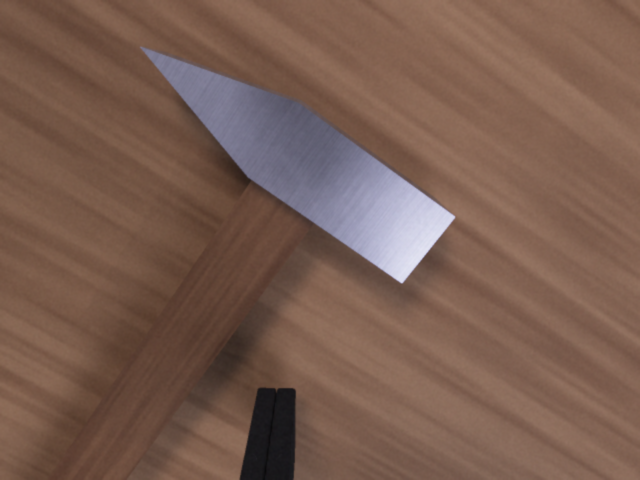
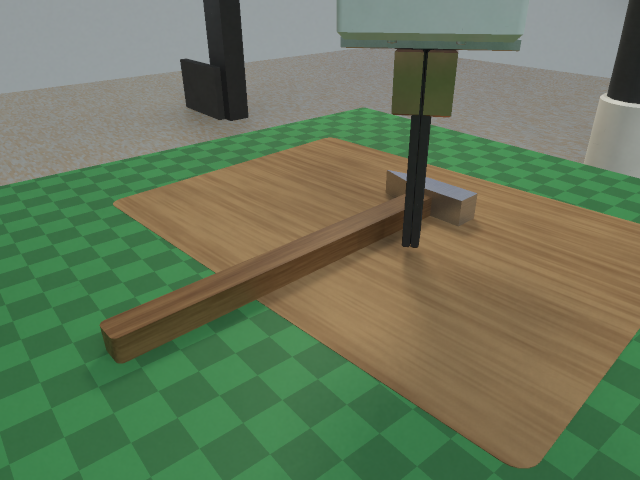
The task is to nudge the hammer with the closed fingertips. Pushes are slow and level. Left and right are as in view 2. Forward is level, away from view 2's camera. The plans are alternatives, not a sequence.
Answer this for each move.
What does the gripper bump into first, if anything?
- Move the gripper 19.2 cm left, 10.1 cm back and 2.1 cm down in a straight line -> The hammer
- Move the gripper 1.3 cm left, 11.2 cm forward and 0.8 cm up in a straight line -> The hammer
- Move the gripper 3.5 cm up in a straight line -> Nothing
